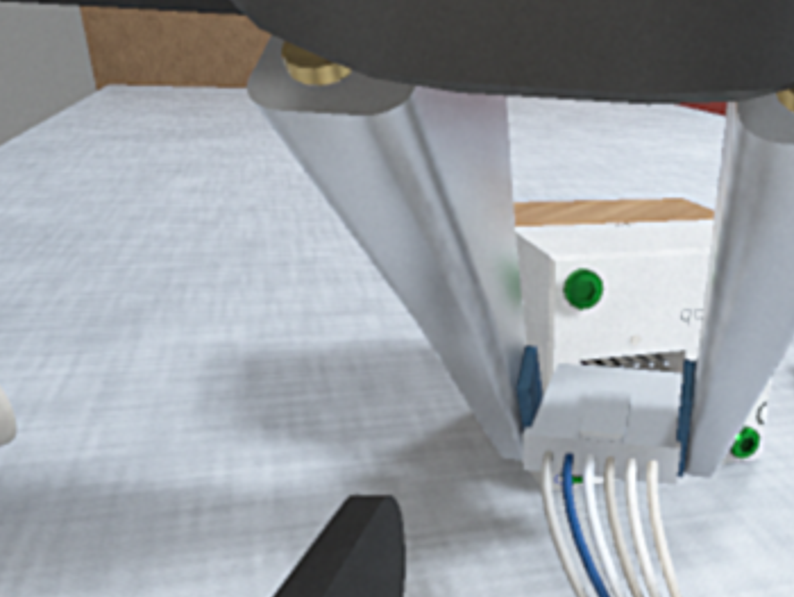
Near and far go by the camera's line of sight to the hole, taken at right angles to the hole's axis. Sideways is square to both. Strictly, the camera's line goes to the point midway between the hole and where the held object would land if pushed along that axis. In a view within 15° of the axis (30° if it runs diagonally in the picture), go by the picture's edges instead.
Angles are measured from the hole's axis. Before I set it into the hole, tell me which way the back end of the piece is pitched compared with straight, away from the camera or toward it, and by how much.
Toward the camera by 21°
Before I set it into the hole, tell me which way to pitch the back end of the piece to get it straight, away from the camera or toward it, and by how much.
Away from the camera by 21°
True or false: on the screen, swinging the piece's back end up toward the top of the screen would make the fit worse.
False
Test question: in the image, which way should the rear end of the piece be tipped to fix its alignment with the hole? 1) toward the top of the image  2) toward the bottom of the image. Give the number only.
1
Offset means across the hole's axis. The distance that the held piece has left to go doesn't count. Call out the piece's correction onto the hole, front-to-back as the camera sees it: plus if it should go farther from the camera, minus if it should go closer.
+6 mm
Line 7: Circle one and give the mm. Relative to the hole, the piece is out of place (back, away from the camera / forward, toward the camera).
Forward, toward the camera, 6 mm
